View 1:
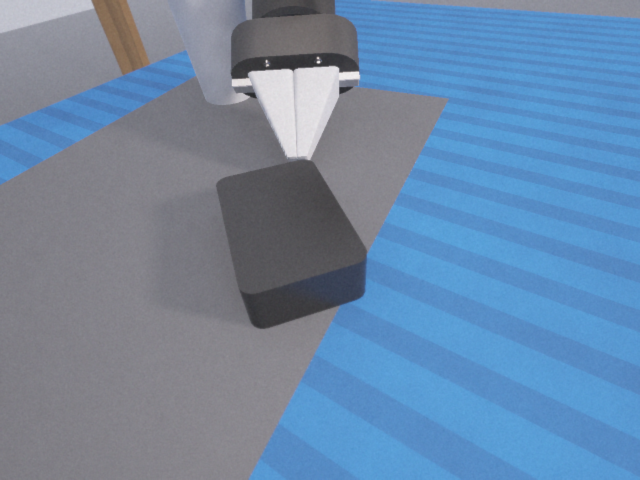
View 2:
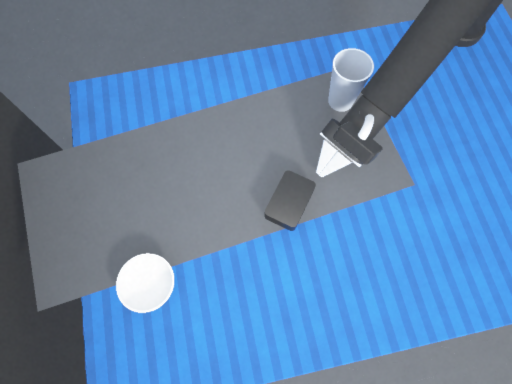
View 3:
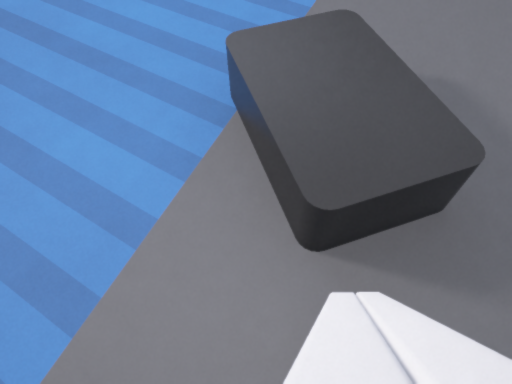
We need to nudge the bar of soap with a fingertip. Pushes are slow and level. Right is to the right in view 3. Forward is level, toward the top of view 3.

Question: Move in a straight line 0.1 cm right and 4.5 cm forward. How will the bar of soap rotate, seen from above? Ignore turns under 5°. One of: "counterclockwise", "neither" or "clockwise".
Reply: neither
